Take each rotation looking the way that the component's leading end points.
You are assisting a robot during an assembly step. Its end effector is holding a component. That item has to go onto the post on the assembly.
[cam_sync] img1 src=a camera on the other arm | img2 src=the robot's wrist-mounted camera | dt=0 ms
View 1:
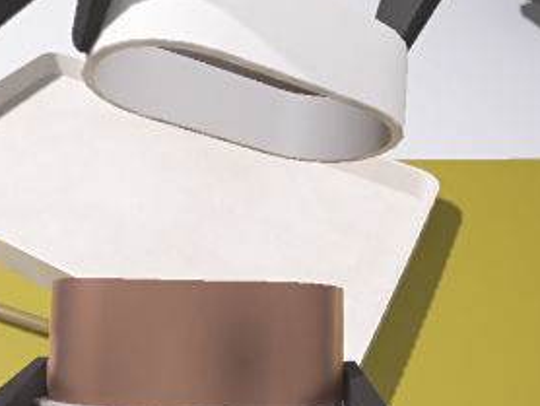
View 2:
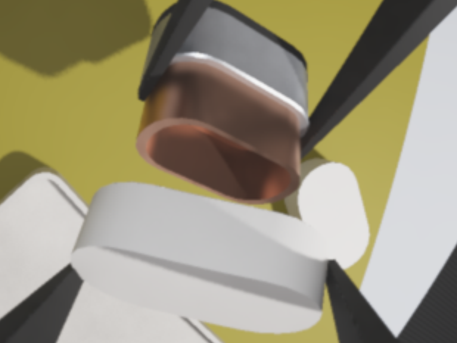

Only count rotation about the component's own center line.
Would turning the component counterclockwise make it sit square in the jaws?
yes
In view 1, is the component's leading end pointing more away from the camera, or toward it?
toward
